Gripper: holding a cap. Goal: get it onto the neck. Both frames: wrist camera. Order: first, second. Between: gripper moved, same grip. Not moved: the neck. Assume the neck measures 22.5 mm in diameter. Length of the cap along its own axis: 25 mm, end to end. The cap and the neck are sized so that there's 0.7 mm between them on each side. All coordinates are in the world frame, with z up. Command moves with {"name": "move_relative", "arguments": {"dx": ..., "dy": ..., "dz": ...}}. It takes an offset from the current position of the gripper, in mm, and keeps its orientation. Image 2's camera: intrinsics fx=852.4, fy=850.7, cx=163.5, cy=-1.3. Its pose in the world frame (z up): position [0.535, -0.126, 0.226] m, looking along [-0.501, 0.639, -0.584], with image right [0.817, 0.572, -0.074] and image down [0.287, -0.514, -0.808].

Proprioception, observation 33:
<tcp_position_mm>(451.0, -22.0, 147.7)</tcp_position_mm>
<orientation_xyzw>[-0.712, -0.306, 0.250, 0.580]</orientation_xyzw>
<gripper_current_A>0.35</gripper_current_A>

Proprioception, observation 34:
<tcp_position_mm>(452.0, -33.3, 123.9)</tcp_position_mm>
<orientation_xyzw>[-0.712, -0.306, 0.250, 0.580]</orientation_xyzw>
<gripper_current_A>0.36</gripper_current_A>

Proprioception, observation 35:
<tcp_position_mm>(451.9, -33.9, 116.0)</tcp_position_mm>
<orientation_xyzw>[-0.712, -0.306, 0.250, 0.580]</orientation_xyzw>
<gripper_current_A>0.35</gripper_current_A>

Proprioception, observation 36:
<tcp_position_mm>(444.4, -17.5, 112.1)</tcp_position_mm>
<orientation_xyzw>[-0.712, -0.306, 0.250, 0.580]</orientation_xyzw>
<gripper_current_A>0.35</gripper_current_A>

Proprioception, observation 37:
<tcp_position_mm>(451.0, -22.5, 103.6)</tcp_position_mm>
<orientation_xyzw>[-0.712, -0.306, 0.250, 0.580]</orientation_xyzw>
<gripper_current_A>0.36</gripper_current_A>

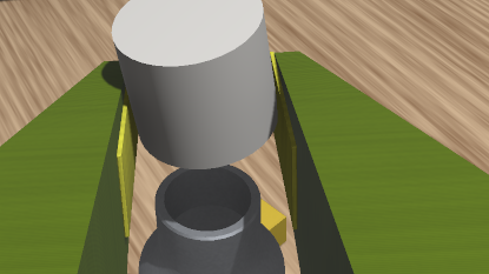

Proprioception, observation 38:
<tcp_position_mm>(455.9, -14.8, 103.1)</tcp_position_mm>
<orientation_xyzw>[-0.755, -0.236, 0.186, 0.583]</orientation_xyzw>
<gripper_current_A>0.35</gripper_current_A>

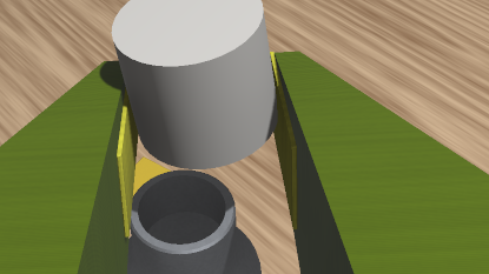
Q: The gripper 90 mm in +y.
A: {"name": "move_relative", "arguments": {"dx": 0.0, "dy": 90.0, "dz": 0.0}}
